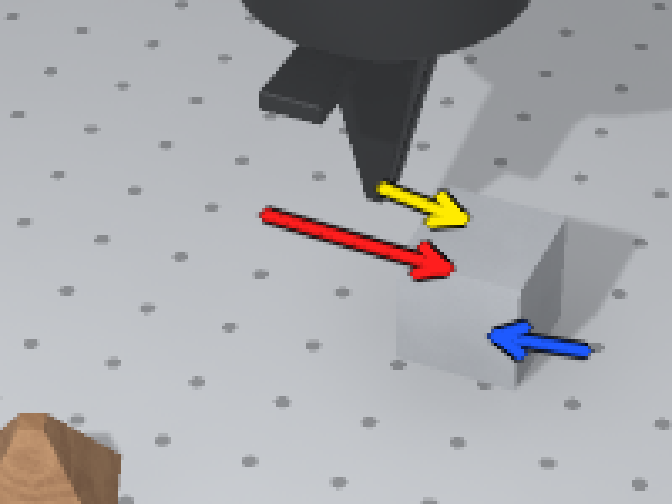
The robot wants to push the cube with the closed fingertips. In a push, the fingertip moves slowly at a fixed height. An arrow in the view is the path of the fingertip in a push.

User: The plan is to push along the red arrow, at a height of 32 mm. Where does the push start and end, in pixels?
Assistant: From [266, 214] to [445, 268]

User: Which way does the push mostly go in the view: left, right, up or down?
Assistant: right

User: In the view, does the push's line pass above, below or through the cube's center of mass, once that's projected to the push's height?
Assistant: Below it

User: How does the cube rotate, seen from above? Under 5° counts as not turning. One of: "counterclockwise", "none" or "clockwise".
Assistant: counterclockwise
